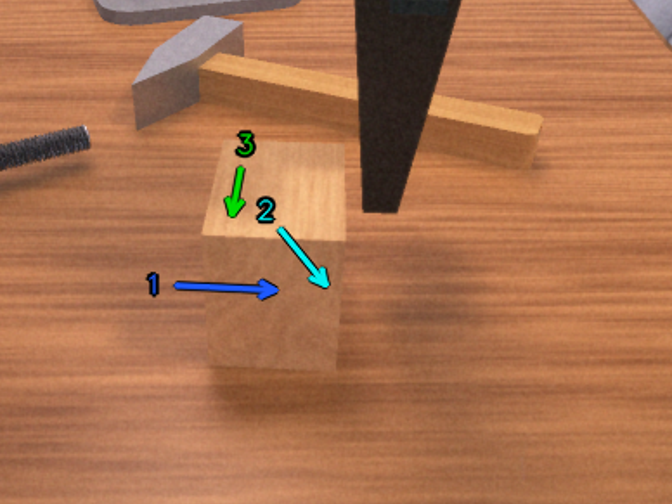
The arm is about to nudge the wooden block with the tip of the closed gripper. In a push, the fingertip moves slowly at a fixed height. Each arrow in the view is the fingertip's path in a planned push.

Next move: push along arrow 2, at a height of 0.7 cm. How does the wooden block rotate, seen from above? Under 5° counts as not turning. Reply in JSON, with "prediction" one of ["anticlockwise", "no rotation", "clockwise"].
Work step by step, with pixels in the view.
The push goes from [280, 229] to [325, 284].
In the view, it goes mostly down.
The center of mass is at [278, 252]. Projected to the push's height, it's at [277, 300].
The push's line passes right of the center of mass.
Pushing down, right of the center of mass, turns it clockwise.
Answer: {"prediction": "clockwise"}
